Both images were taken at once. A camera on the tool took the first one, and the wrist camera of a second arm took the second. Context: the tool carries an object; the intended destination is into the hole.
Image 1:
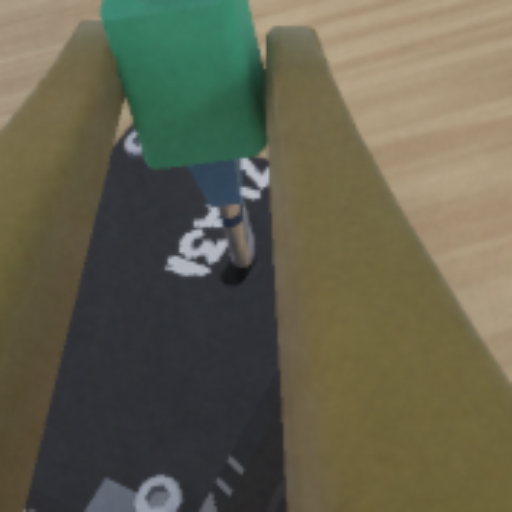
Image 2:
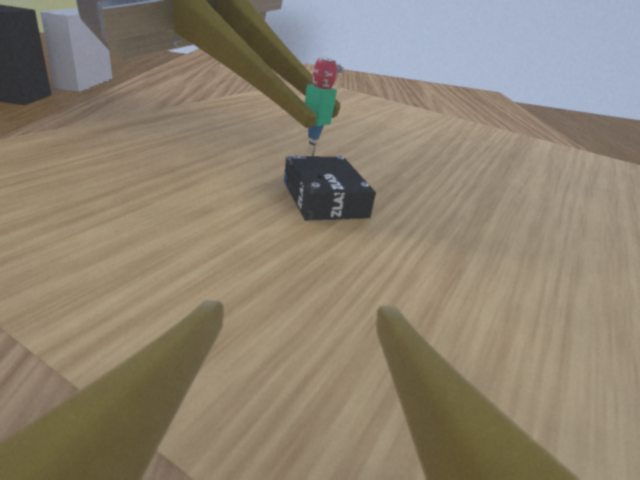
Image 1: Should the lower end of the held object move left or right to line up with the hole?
Left
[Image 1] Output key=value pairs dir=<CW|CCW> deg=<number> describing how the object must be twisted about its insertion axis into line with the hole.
dir=CW deg=28
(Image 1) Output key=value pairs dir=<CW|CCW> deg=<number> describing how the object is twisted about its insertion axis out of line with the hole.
dir=CCW deg=28
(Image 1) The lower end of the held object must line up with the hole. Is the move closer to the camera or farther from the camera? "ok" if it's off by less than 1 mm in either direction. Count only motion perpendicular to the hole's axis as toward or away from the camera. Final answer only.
Farther
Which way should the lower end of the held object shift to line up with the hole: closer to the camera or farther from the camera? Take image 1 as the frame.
Farther
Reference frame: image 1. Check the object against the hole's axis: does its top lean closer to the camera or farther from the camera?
Farther
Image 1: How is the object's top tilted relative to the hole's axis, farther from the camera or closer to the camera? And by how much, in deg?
Farther, 2°
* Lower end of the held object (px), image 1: (243, 250)
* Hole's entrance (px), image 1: (238, 267)
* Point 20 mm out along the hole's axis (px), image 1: (212, 149)
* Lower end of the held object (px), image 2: (310, 154)
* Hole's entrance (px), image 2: (320, 176)
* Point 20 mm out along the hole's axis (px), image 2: (324, 144)
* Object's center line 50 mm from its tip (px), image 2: (326, 63)
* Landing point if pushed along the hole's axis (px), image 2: (308, 173)
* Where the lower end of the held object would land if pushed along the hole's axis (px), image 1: (257, 318)
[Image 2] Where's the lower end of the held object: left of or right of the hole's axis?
Left
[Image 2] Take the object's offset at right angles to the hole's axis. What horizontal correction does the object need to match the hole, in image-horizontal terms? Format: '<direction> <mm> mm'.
right 7.2 mm
